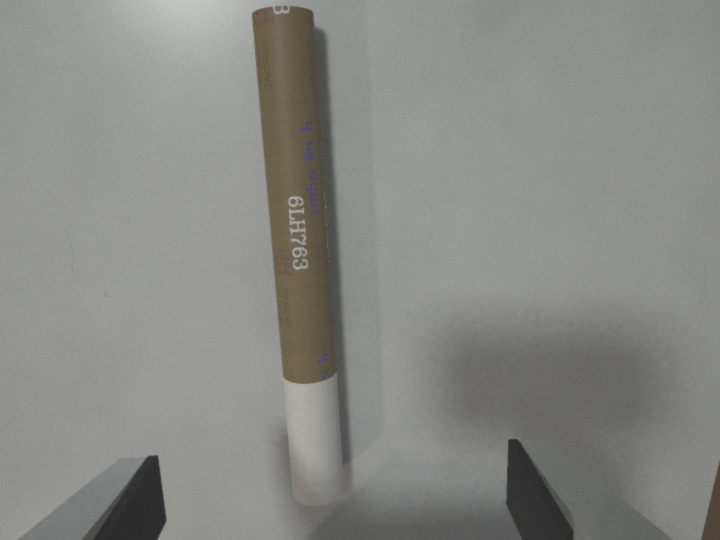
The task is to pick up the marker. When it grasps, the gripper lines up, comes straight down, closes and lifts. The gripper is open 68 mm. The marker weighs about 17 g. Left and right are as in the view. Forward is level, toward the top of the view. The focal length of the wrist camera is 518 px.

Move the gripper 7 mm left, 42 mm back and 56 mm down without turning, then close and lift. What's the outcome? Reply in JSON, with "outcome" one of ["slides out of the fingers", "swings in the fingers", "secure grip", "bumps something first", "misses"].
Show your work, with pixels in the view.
Open fingertips: [211, 497] and [423, 487]
Their height above the table: 8 mm
Way in: clear.
The fingers overlap it by 8 mm from their tips.
Width at the pads: 15 mm
Once gripped, the pads press on it about 5° from head-on.
Weight: about 17 g
Center of mass: [302, 277], 68 mm horizontally from the middle of where it's gripped
The pads can hold that.
Answer: {"outcome": "secure grip"}
